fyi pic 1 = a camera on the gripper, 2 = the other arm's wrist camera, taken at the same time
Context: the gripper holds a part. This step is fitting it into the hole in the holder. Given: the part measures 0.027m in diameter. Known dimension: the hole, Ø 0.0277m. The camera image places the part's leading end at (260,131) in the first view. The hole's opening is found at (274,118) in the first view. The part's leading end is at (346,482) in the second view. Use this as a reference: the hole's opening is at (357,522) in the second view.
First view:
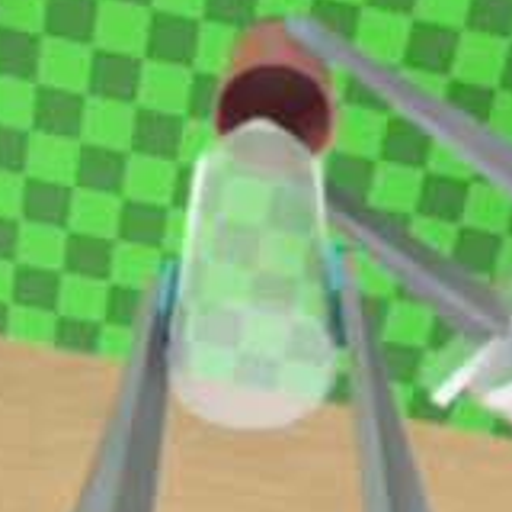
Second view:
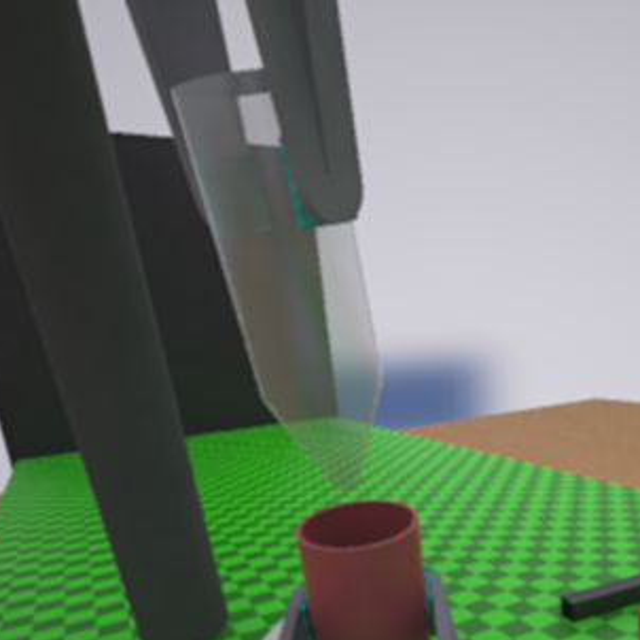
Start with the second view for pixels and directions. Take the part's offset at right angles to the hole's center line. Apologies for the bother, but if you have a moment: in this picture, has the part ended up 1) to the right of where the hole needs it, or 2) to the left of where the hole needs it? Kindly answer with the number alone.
2
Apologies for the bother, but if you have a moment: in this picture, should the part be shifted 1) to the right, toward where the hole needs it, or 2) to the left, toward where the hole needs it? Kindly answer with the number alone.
1
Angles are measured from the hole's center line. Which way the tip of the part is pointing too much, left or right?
It points too much to the right.
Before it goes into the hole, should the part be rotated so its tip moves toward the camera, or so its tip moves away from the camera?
It should be rotated so its tip moves toward the camera.
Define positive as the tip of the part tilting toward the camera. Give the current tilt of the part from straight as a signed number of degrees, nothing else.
-5
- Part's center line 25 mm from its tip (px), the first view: (258,186)
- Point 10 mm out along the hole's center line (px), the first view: (272,132)
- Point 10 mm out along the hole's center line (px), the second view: (352,484)
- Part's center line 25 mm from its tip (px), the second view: (322,382)
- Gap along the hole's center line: 9.8 mm
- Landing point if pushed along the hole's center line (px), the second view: (352,519)
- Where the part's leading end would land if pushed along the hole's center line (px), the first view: (262,116)
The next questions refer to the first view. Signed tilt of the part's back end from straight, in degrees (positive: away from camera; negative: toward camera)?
+7°
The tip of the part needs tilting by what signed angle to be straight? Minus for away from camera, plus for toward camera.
-7°
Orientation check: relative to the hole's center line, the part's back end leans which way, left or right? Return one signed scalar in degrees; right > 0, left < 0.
2
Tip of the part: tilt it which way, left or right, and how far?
2° to the right
